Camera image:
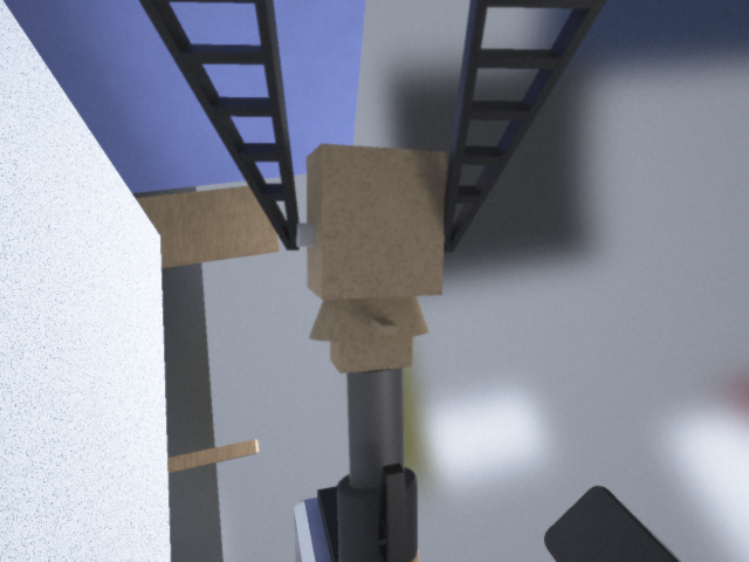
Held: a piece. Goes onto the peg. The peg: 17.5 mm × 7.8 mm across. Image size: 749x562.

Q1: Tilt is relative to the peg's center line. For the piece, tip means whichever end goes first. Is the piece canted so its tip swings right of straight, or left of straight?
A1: Left
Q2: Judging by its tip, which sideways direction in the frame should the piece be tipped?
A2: Right
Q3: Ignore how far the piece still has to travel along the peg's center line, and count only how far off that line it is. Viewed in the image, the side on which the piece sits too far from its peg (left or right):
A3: Left
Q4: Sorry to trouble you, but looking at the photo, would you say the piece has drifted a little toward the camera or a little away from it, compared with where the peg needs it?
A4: away
